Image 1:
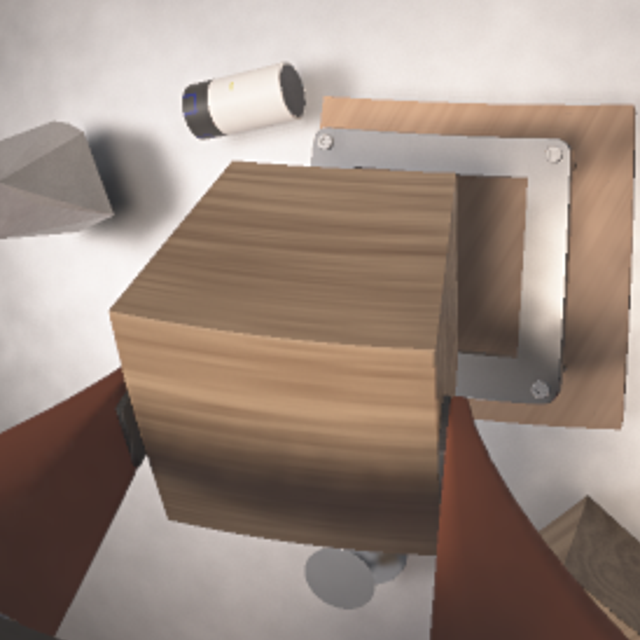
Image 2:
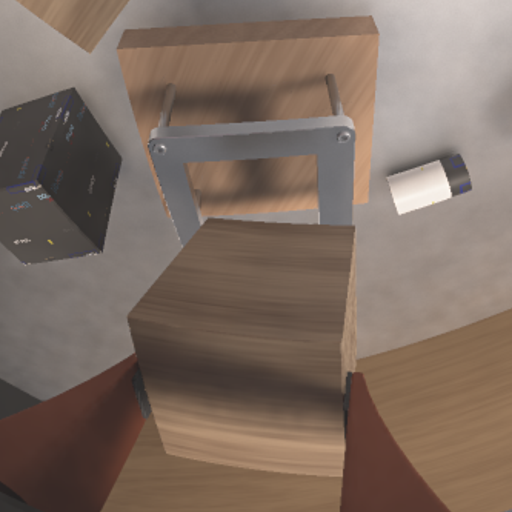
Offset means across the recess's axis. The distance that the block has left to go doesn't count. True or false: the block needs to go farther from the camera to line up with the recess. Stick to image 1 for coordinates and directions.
False
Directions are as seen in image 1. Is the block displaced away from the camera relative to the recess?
Yes
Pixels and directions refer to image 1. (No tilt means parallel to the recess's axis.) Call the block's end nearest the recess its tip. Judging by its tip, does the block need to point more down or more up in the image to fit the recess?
down
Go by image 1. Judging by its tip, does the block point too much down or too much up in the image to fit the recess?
up
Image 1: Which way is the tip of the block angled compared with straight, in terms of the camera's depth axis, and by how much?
Away from the camera, 9°
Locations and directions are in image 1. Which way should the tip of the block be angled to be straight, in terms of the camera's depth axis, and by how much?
Toward the camera, 9°
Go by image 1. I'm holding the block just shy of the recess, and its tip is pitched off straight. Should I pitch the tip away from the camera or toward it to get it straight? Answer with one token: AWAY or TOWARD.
TOWARD
